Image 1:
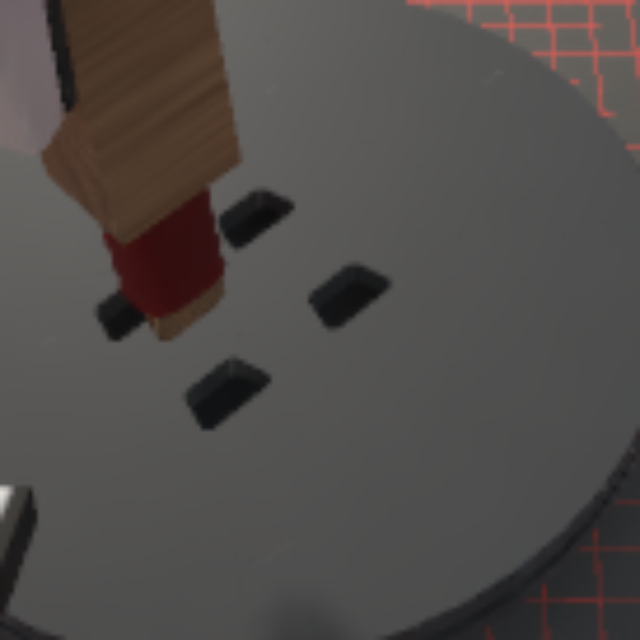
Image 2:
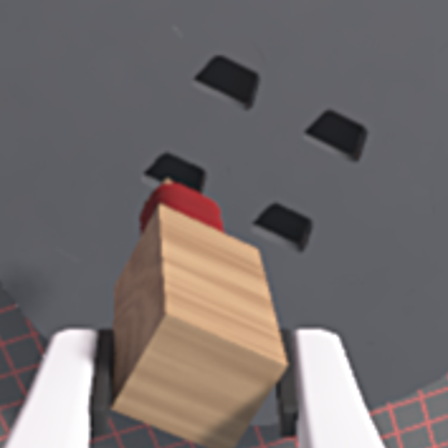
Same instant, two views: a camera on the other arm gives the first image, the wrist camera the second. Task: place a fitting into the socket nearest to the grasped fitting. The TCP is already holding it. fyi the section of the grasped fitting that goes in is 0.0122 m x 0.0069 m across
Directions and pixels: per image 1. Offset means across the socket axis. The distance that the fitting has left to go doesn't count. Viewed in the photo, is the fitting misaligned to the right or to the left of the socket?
Left

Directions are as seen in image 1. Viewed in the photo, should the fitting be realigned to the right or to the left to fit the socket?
Right

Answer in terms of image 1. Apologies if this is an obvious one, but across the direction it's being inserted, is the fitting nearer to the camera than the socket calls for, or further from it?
further

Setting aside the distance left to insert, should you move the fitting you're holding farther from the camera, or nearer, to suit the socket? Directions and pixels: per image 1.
Nearer

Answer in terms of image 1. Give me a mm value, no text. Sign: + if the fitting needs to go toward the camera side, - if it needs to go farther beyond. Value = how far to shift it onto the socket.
1.3
